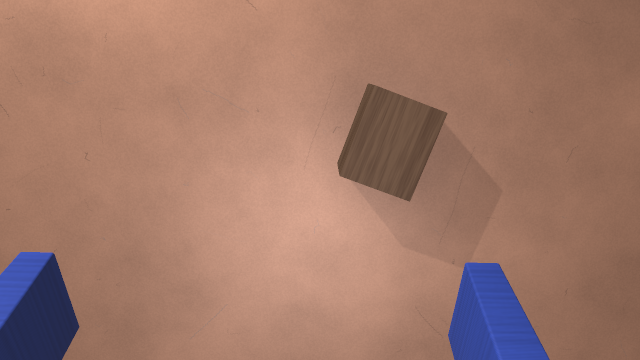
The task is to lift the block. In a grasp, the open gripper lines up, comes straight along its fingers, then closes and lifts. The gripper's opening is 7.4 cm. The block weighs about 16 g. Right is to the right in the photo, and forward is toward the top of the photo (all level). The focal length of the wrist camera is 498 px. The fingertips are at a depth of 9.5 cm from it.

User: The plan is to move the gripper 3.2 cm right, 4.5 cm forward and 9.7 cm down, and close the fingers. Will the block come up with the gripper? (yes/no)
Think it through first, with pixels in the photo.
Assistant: Open fingertips: (276, 60) and (481, 66)
Their height above the table: 2.4 cm
Way in: clear.
The fingers overlap it by 0.6 cm from their tips.
They only catch its edge, so the first finger pushes it aside.
Answer: no

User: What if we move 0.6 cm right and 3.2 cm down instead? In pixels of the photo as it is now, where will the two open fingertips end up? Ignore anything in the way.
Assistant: (153, 237) and (445, 244)

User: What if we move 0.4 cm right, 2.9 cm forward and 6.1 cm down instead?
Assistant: (173, 113) and (421, 119)

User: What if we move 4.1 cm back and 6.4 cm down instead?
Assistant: (176, 324) and (397, 329)

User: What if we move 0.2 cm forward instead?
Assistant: (66, 284) and (456, 293)
